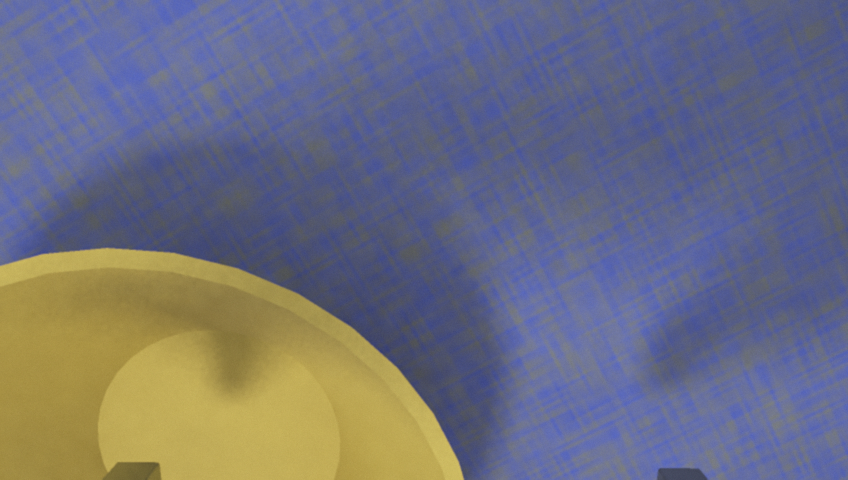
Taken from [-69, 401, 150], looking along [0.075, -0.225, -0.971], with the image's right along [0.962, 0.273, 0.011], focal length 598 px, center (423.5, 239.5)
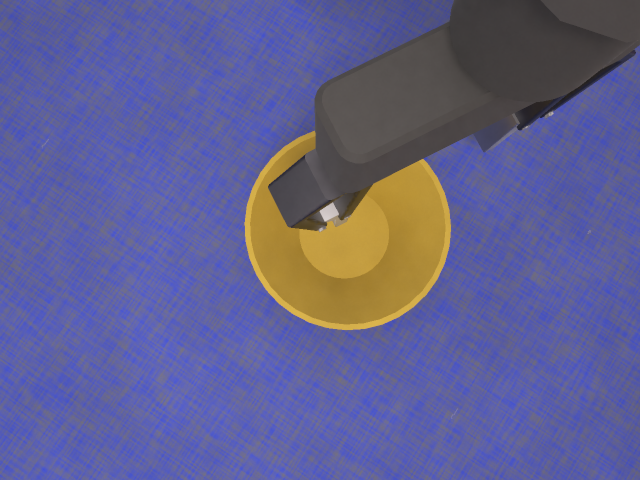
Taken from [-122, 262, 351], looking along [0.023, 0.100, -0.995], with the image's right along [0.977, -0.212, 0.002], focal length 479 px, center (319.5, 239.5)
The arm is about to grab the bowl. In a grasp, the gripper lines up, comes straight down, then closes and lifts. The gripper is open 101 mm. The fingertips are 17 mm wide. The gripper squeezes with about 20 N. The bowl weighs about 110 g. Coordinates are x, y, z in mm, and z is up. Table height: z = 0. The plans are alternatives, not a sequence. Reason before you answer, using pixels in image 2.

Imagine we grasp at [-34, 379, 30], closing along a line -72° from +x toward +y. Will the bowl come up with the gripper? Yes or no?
Open fingertips: [369, 37] and [446, 158]
Their height above the table: 30 mm
Way in: clear.
Between the pads: nothing. They close 10 mm to the side of it.
Answer: No

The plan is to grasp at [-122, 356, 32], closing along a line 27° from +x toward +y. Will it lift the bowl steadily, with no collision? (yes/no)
Open fingertips: [232, 201] and [346, 108]
Their height above the table: 32 mm
Way in: clear.
The fingers overlap it by 16 mm from their tips.
They meet a corner or a slope.
That's too steep for friction to hold.
Answer: no
